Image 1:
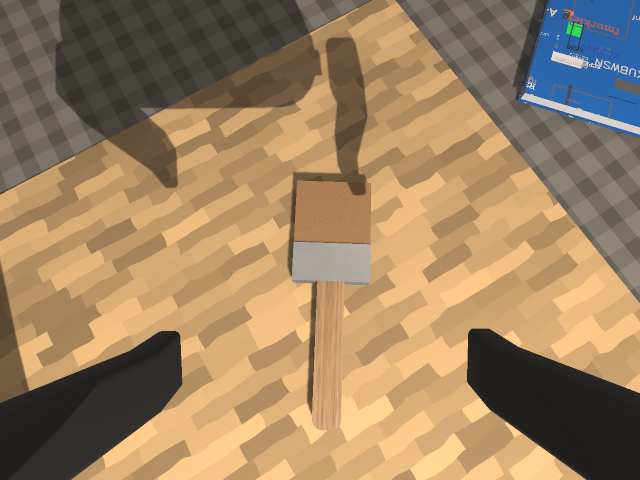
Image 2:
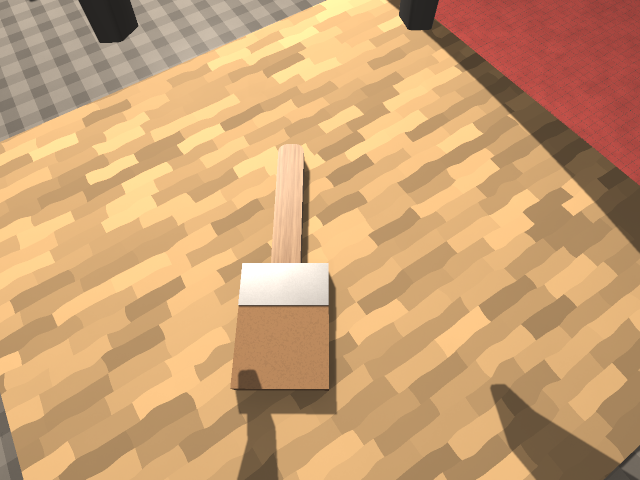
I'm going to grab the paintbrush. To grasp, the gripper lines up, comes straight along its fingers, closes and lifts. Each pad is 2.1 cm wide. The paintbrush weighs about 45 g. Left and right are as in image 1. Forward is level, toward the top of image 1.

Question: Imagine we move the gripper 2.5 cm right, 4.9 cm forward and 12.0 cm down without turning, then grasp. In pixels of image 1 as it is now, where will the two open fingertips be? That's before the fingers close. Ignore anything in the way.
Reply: (284, 276) and (436, 275)

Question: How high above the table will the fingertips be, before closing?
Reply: 1.3 cm

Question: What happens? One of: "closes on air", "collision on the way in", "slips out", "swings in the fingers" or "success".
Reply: success

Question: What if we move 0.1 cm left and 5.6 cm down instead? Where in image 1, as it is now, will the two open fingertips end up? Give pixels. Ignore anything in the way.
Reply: (217, 356) and (425, 354)

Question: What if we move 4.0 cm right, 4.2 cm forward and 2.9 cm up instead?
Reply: (288, 221) and (615, 217)

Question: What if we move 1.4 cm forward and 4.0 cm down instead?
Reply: (213, 325) and (434, 323)
